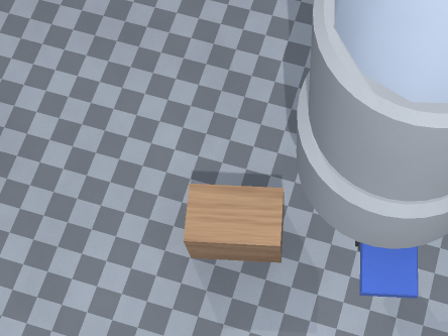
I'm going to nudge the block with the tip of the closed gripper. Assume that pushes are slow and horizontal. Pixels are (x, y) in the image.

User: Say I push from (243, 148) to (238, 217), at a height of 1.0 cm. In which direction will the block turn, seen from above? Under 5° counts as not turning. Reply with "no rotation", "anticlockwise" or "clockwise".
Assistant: no rotation

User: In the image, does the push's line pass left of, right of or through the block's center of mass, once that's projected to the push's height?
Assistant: Through it

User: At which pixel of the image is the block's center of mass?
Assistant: (236, 223)
